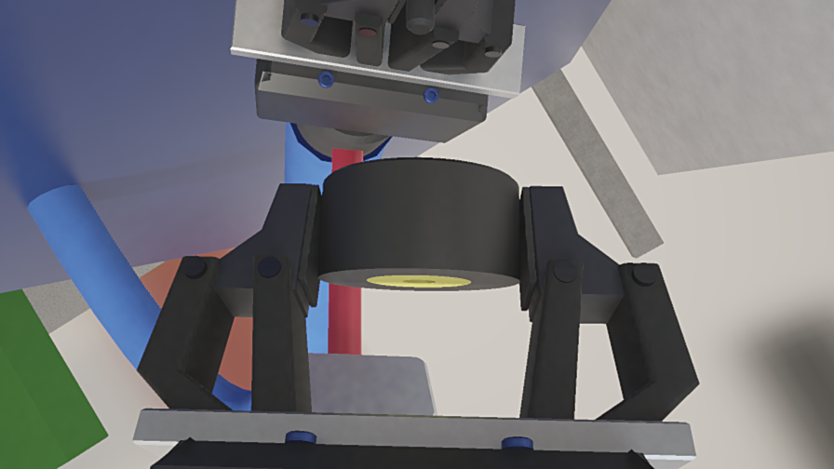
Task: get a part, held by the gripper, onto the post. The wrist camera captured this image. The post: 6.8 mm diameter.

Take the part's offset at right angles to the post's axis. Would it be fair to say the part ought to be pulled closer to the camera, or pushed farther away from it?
pulled
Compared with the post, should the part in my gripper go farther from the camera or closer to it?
It should go closer to the camera.
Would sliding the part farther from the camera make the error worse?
Yes
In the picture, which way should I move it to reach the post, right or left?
left
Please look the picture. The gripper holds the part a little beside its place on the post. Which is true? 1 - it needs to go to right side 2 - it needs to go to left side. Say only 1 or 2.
2
